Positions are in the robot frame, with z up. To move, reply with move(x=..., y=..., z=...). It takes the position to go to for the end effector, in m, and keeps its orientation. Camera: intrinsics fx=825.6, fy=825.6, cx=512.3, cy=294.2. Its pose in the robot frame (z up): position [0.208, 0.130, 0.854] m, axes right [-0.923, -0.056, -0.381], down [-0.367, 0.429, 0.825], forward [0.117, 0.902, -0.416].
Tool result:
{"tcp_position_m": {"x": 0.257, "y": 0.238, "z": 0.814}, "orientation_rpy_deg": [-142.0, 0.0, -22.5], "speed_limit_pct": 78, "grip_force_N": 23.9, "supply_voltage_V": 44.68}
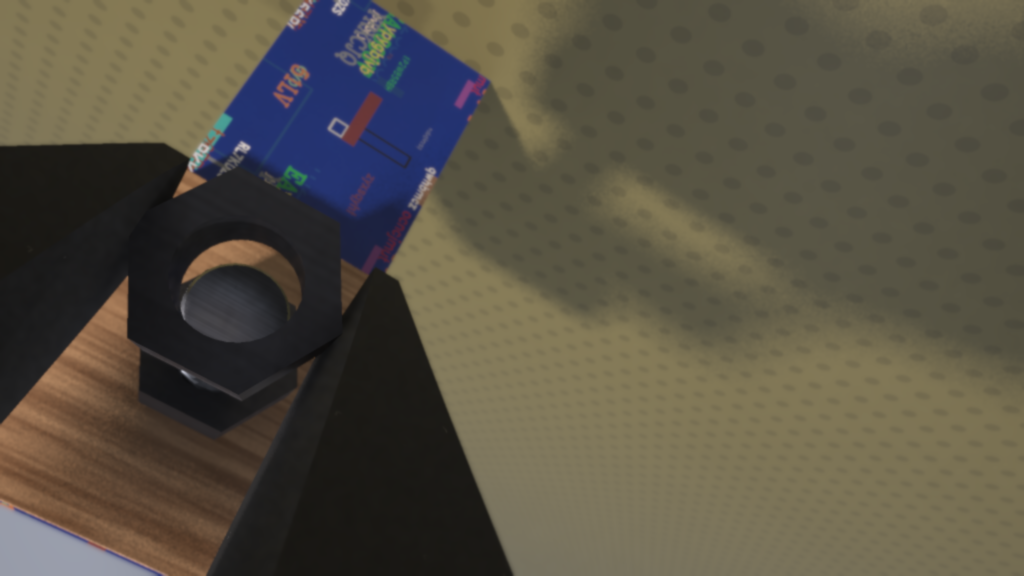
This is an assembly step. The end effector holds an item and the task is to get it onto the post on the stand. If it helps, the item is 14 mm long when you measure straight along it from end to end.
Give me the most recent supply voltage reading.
44.68 V
